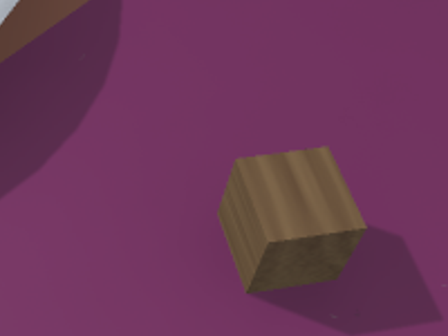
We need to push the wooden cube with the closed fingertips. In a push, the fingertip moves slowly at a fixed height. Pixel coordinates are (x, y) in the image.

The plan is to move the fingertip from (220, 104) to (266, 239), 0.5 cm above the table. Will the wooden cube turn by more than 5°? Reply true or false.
true
